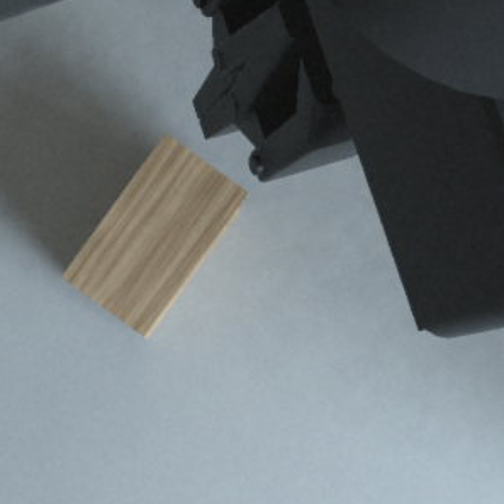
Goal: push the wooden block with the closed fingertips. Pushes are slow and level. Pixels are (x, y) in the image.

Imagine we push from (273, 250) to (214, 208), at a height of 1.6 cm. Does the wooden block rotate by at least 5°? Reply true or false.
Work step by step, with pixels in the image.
In the image, it goes mostly left.
The center of mass is at (155, 243).
The push's line passes above the center of mass.
Pushing left, above the center of mass, turns it counterclockwise.
Answer: true
